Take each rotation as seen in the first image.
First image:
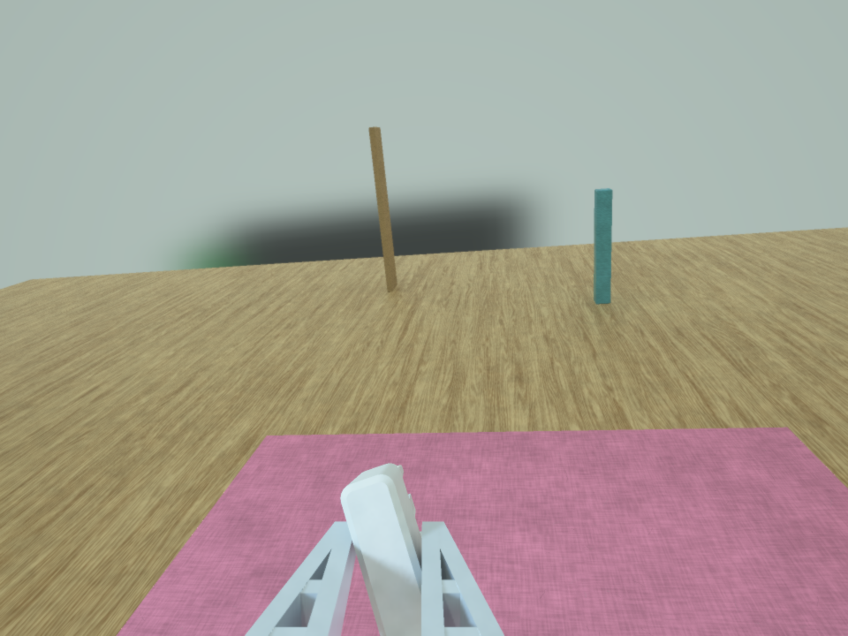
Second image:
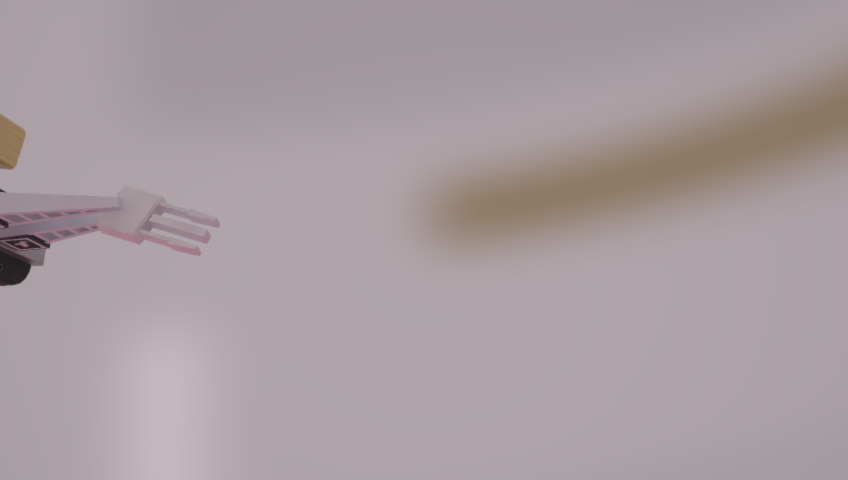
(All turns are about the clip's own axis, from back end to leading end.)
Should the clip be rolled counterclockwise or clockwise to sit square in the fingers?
Clockwise

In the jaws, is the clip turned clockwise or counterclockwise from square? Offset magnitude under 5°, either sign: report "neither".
Counterclockwise
